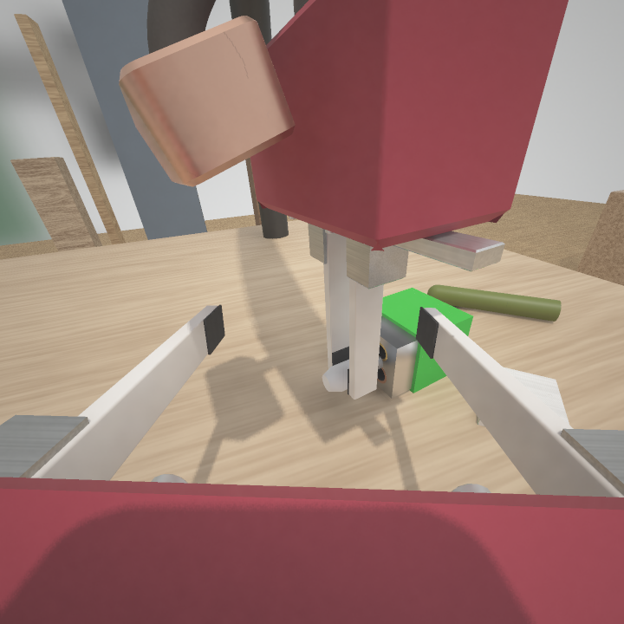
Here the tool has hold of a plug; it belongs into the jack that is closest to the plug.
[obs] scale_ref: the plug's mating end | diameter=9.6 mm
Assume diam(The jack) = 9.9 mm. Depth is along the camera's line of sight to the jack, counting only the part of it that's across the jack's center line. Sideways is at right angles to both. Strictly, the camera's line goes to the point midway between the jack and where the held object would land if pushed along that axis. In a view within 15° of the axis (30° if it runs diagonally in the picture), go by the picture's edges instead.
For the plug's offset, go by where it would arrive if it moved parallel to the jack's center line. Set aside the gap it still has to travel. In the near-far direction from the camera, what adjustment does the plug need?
Move it nearer the camera.
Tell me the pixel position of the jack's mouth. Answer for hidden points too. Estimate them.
[380, 351]
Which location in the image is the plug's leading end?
[379, 360]
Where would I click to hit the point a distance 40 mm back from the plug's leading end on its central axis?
[326, 383]
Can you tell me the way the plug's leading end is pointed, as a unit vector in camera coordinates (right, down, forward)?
[0.89, -0.27, 0.37]
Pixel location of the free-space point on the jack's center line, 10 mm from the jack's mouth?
[368, 357]
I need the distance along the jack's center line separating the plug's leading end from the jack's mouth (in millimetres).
1.3 mm
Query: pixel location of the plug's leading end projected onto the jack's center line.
[379, 352]
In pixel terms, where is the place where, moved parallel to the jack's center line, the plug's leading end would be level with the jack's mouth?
[381, 359]
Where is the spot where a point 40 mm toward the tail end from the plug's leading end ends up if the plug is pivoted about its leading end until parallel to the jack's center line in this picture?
[326, 383]
